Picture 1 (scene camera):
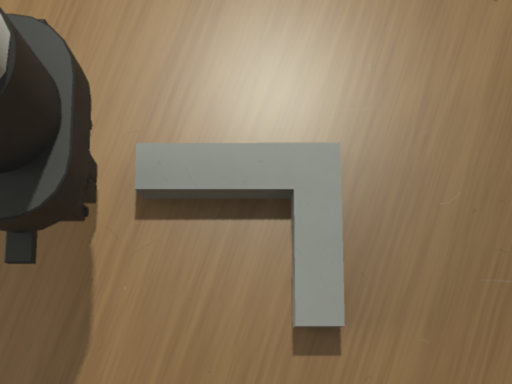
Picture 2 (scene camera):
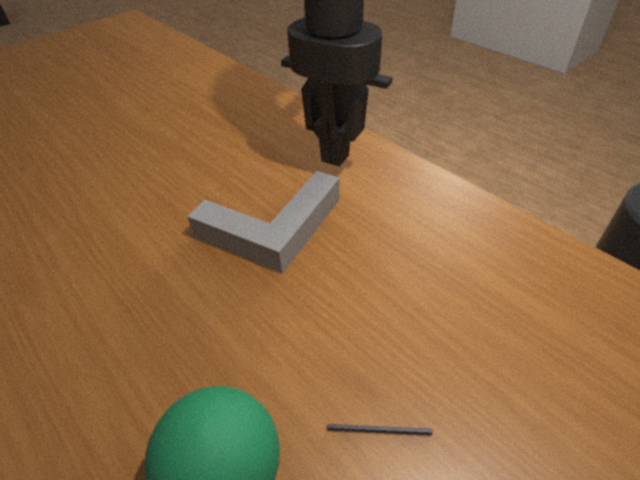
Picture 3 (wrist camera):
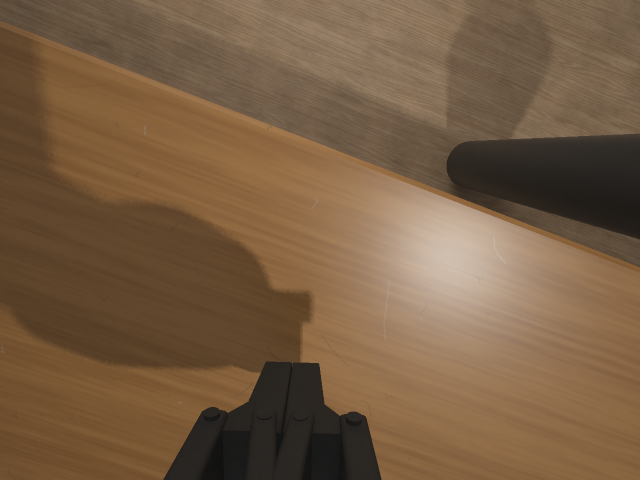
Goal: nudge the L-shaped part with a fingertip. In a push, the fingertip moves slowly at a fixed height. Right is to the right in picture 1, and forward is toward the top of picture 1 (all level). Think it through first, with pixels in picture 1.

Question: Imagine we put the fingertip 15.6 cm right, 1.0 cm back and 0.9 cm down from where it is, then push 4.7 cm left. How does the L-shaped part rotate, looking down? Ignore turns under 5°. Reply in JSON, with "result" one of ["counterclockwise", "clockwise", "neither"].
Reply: Center of mass: [269, 205]
Path: [388, 206] to [295, 206]
Looking along the push, its line passes 0.1 cm left of the center of mass.
That leaves almost no lever to turn it.
Answer: {"result": "neither"}
